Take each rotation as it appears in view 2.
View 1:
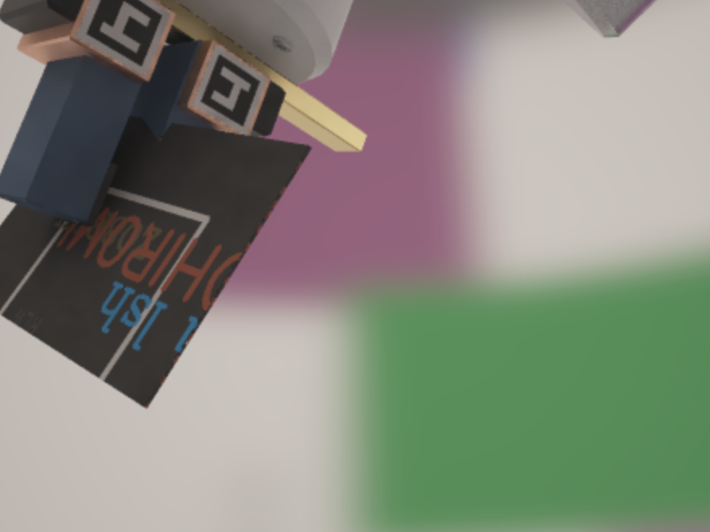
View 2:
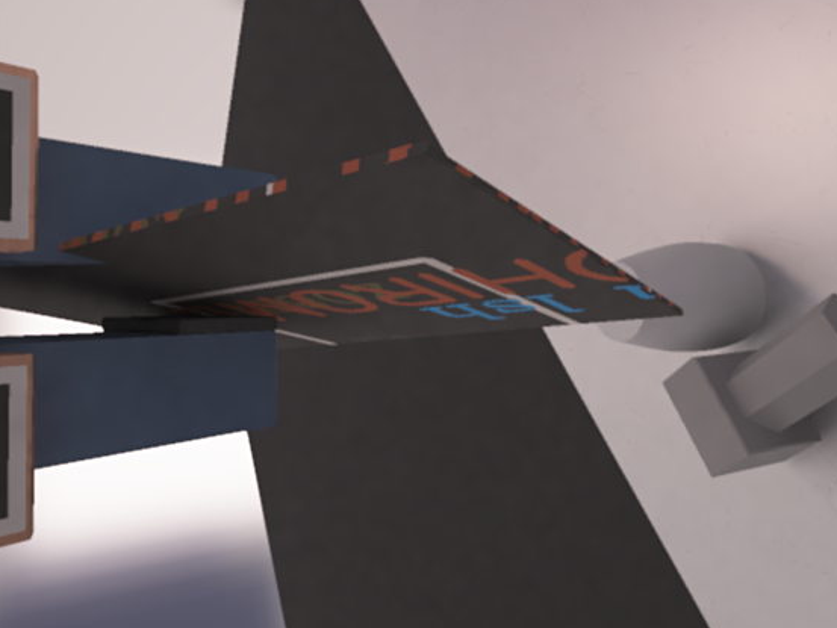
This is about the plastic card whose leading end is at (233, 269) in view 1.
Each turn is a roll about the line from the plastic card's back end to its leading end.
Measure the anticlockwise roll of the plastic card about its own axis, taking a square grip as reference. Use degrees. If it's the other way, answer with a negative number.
-13
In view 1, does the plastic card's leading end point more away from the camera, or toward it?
Toward
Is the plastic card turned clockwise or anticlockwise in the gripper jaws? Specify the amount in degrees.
Clockwise, 13 degrees
